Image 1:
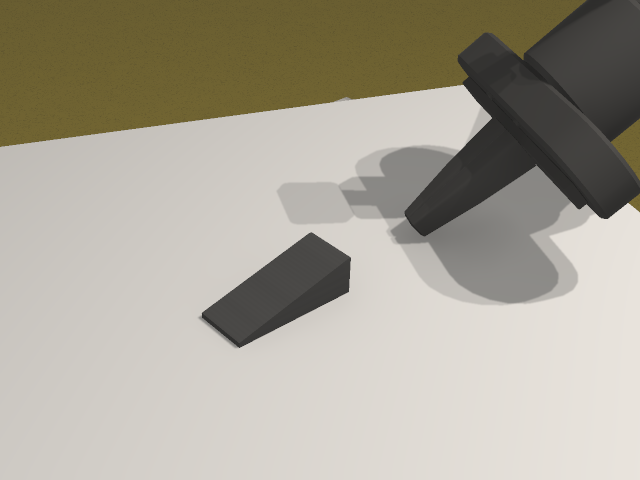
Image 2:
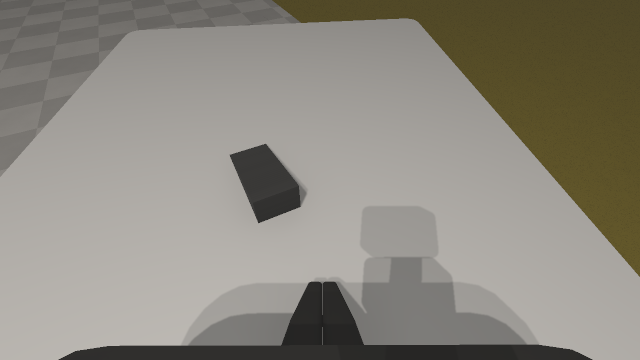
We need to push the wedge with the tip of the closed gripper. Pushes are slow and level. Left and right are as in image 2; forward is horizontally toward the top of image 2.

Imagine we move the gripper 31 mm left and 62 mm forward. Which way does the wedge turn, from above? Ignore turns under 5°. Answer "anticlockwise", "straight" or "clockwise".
straight

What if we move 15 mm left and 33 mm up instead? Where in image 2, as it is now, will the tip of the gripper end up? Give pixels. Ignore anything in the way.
(288, 261)

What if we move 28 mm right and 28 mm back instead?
(383, 352)
